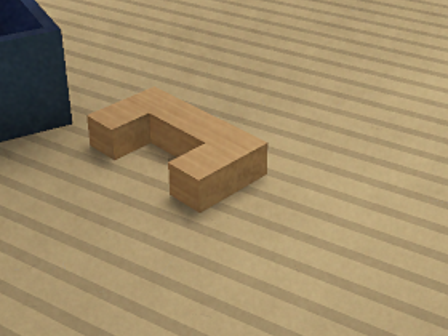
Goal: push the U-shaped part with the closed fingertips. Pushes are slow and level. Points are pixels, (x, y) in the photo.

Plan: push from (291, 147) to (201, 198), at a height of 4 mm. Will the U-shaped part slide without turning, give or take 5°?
No.
